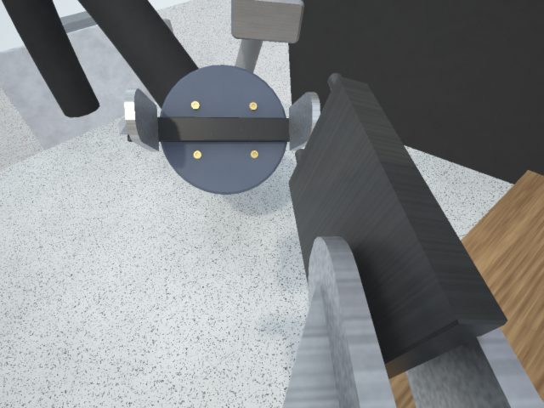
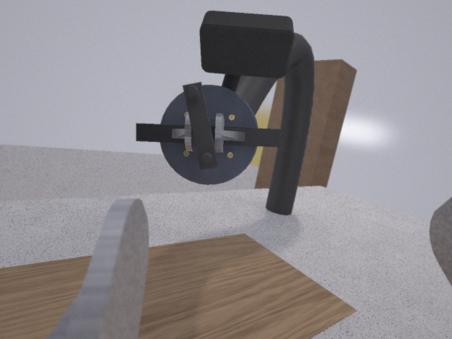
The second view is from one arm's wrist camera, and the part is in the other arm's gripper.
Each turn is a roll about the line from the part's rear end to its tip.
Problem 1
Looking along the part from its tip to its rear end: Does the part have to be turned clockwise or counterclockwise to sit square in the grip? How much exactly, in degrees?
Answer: 13.9° clockwise
